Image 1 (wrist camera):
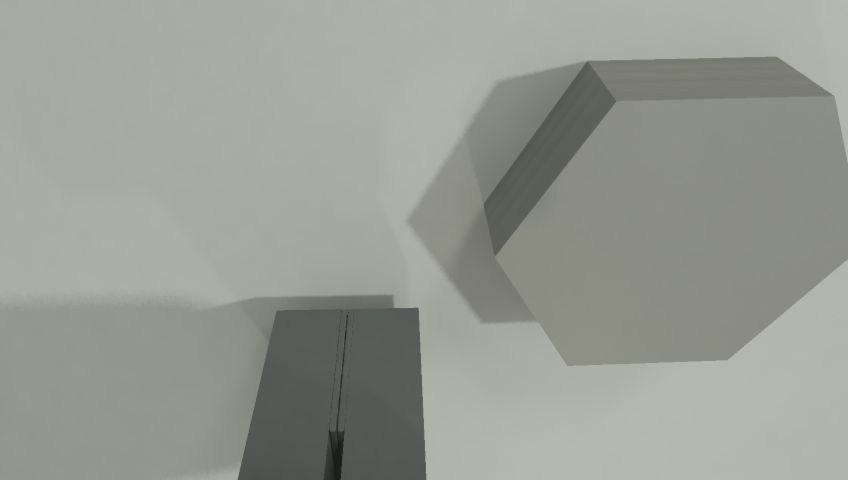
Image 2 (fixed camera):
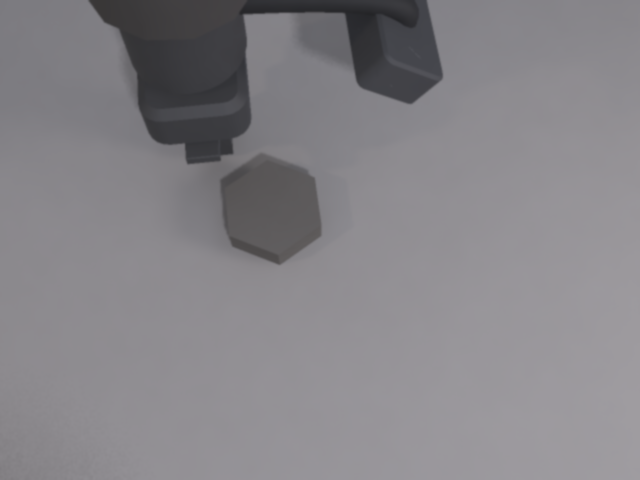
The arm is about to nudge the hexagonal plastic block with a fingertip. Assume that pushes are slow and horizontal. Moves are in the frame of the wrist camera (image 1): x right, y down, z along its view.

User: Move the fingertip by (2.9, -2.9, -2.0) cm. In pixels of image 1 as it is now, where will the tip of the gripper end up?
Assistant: (520, 193)

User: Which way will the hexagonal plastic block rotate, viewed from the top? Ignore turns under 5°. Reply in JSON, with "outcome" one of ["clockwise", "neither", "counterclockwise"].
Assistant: {"outcome": "clockwise"}

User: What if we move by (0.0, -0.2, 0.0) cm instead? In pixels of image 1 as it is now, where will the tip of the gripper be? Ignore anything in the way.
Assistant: (351, 341)
